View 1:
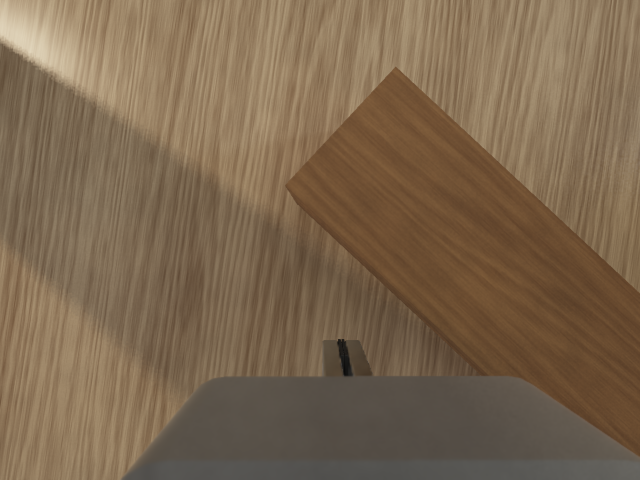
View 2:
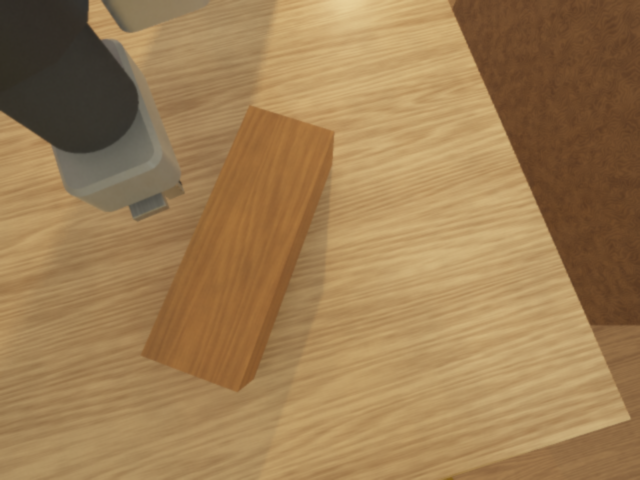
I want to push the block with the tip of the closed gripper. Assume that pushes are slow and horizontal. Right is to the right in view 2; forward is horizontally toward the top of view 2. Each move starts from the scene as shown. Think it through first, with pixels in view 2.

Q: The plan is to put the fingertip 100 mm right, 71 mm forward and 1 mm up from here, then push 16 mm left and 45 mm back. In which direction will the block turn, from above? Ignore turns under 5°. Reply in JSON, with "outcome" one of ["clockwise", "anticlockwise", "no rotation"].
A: Center of mass: [251, 244]
Path: [307, 102] to [286, 155]
The line of the push goes through the center of mass.
That leaves almost no lever to turn it.
Answer: {"outcome": "no rotation"}

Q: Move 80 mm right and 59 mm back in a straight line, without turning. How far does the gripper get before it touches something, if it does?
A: Path of the gripper's tip: [174, 187] to [278, 265]
Height above the table: 30 mm to 30 mm
After 31 mm, a finger hits the block at [206, 206].
Answer: About 31 mm
